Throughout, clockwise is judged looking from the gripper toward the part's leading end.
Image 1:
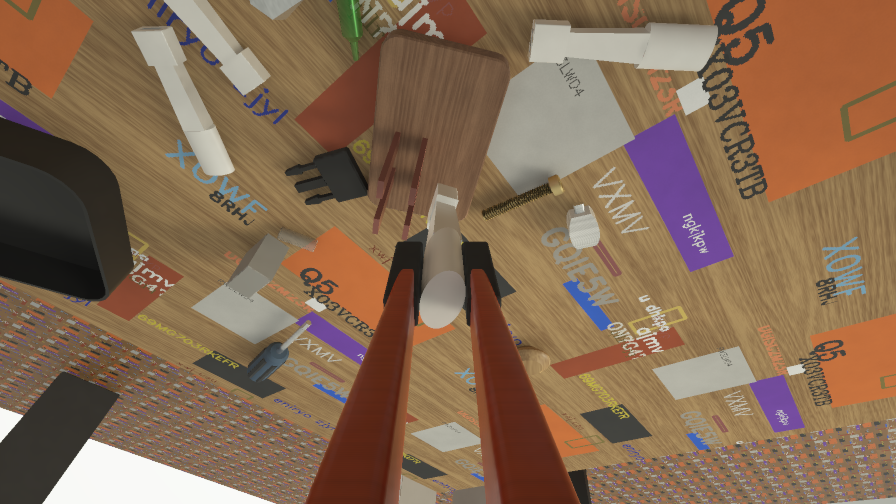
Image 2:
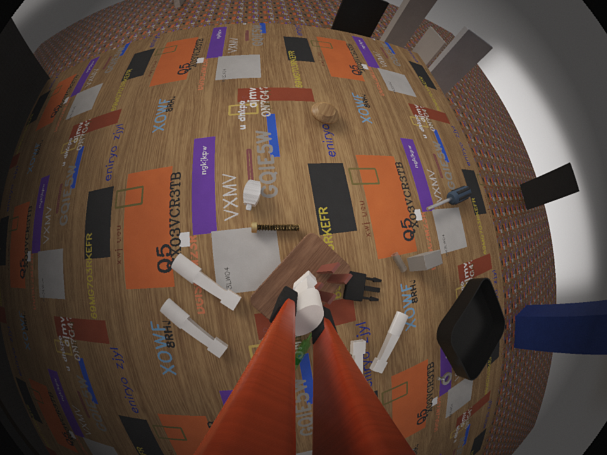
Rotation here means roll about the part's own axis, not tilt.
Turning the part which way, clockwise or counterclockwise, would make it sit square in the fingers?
Counterclockwise
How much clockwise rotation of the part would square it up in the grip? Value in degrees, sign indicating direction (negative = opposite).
-17
